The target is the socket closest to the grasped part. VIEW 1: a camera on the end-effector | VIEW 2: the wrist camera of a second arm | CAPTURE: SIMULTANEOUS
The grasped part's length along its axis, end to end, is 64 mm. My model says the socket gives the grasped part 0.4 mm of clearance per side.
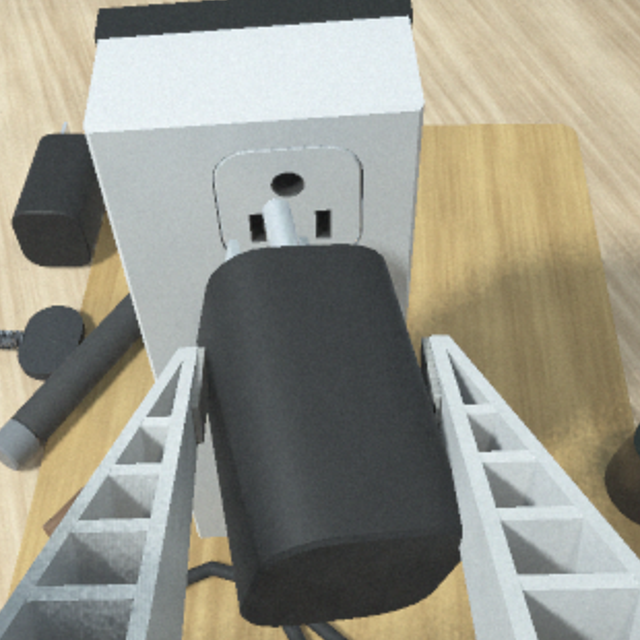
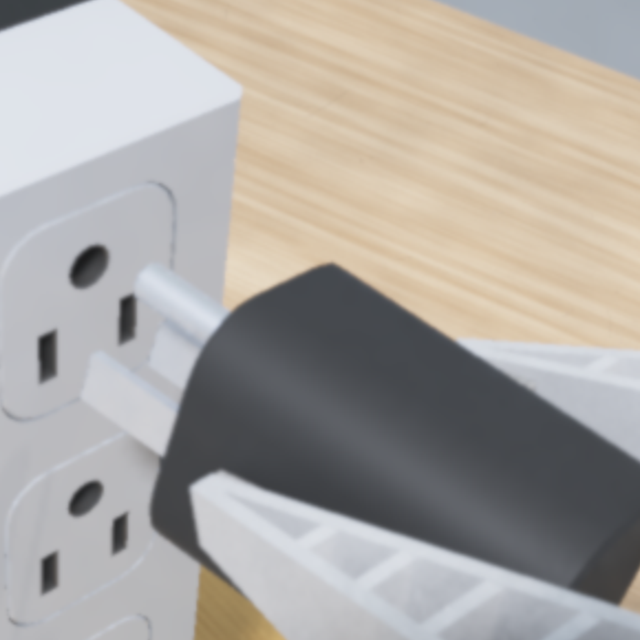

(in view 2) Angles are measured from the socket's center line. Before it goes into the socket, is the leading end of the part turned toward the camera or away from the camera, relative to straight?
toward
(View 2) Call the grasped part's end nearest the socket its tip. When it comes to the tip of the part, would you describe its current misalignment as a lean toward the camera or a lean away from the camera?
Toward
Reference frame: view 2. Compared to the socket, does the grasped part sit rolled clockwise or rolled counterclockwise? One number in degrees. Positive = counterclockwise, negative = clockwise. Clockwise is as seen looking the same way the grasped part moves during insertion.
-13
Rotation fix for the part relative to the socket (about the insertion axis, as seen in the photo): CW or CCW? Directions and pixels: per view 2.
CCW
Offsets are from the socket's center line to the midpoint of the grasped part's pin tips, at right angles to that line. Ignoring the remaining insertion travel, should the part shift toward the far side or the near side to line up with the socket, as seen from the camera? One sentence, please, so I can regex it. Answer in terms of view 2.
It should shift toward the far side.
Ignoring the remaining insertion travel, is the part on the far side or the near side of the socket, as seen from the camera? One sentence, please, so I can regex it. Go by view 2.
It is on the near side.
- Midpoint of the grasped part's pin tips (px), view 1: (270, 229)
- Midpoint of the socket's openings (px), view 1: (289, 207)
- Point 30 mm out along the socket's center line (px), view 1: (293, 333)
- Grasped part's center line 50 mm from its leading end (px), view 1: (331, 492)
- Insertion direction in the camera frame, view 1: [0.02, -0.78, 0.63]
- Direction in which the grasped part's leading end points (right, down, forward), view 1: [-0.15, -0.81, 0.57]
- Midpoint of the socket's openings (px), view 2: (88, 305)
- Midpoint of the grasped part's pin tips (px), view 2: (133, 320)
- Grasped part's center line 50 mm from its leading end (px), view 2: (477, 558)
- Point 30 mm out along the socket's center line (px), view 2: (250, 438)
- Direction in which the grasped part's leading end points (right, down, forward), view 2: [-0.78, -0.56, 0.27]
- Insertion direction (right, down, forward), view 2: [-0.69, -0.59, 0.42]
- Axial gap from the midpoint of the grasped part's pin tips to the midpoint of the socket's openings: 12 mm
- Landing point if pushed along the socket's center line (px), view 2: (67, 267)
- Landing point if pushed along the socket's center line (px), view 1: (269, 180)
